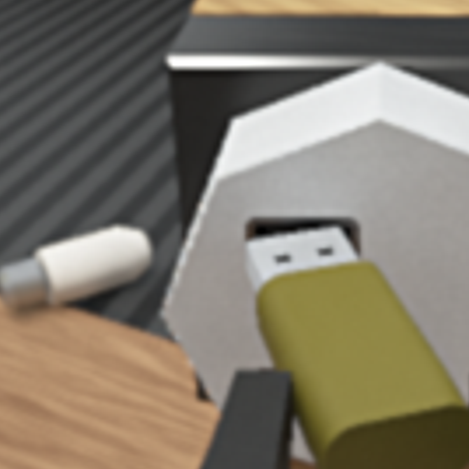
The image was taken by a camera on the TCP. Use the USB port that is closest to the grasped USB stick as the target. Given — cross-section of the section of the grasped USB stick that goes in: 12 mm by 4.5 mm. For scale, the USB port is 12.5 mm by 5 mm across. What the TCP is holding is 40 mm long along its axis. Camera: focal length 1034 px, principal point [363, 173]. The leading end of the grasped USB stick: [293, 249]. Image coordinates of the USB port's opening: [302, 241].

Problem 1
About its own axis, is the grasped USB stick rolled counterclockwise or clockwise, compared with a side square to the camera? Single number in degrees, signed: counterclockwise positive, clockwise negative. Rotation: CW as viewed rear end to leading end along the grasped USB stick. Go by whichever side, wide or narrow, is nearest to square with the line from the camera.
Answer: -22.3
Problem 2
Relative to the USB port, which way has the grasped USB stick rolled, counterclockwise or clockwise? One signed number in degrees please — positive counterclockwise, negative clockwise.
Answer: 0.0
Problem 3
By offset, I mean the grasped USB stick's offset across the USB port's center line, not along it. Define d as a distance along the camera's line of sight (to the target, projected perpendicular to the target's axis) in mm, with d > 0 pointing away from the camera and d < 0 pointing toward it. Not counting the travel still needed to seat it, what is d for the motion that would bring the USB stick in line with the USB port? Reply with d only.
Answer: 0.8
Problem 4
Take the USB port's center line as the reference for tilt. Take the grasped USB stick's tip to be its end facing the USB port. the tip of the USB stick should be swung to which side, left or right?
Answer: right
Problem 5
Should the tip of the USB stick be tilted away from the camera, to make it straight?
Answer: No
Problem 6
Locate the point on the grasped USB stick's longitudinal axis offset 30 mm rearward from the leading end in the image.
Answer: [368, 390]
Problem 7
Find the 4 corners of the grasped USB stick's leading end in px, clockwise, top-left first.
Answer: [245, 240], [339, 226], [339, 257], [247, 272]
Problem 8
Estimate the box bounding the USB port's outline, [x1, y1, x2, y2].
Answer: [253, 224, 351, 258]
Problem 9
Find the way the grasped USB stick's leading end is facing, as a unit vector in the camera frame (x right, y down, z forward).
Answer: [-0.31, -0.41, 0.86]
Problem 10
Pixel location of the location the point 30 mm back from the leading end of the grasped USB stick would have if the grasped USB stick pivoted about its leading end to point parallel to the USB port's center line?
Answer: [268, 400]
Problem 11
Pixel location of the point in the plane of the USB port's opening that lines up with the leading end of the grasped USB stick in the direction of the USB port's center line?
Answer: [295, 235]
